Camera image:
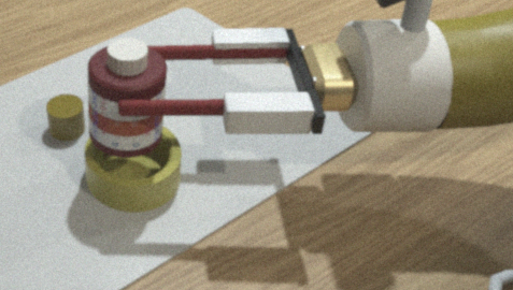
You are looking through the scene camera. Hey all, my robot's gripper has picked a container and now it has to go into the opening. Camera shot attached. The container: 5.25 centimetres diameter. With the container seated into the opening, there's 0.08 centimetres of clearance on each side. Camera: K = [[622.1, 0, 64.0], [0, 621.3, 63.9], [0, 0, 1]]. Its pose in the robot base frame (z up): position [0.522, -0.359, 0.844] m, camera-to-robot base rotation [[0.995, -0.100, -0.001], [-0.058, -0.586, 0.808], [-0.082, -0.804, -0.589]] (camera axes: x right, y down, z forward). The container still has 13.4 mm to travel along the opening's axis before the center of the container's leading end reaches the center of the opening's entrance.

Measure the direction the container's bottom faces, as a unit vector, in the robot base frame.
[-0.04, 0.01, -1.00]
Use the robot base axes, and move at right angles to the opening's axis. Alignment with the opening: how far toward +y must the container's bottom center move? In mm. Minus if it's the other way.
-3.7
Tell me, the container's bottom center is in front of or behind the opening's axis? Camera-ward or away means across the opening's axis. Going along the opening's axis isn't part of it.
Behind
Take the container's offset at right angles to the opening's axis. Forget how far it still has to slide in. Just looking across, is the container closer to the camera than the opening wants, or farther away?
farther away
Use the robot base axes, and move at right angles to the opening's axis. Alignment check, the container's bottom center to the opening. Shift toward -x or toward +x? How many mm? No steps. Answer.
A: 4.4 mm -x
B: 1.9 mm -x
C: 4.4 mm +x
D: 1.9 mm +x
C
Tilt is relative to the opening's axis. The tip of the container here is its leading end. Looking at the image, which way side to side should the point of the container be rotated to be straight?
Right
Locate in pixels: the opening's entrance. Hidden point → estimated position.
(132, 150)
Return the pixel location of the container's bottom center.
(125, 133)
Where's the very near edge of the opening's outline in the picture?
(133, 177)
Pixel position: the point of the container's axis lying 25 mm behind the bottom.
(126, 107)
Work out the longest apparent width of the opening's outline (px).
74
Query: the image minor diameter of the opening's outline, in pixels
52
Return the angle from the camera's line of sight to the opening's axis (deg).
46
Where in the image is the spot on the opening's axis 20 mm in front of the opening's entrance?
(131, 130)
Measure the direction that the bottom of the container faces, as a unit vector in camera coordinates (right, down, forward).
[0.04, 0.80, 0.59]
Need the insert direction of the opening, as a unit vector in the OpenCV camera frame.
[0.08, 0.80, 0.59]
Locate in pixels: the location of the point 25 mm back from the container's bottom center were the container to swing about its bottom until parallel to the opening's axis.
(124, 107)
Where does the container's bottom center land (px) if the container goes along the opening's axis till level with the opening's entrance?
(125, 147)
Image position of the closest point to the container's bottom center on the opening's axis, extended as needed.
(132, 136)
